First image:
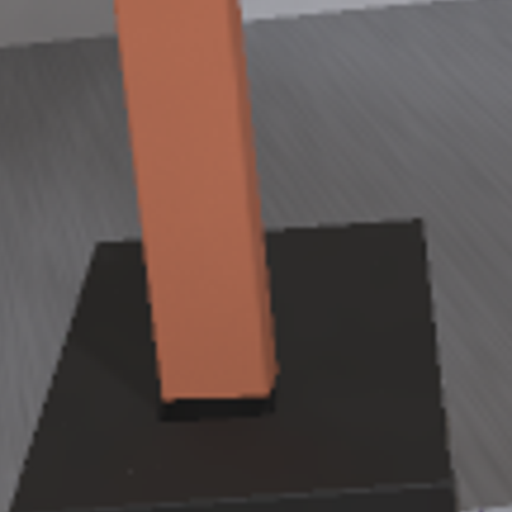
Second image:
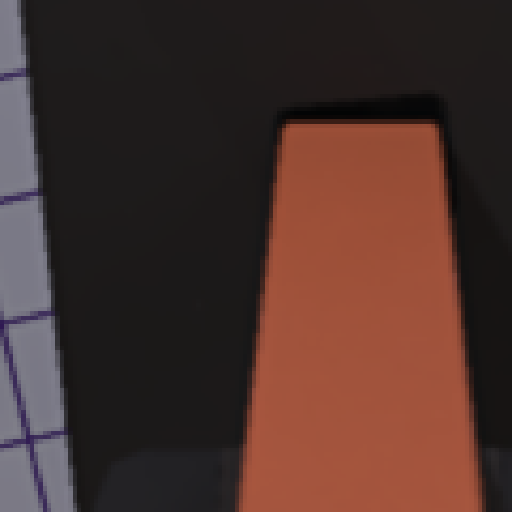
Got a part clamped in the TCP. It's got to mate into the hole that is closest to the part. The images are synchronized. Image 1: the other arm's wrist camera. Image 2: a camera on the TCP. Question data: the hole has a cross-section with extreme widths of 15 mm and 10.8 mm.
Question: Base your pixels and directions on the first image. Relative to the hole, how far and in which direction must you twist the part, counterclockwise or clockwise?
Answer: Twist it 6° counterclockwise.
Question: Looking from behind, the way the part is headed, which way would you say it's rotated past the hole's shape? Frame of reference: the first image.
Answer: Clockwise.
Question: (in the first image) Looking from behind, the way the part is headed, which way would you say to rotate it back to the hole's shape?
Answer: Counterclockwise.
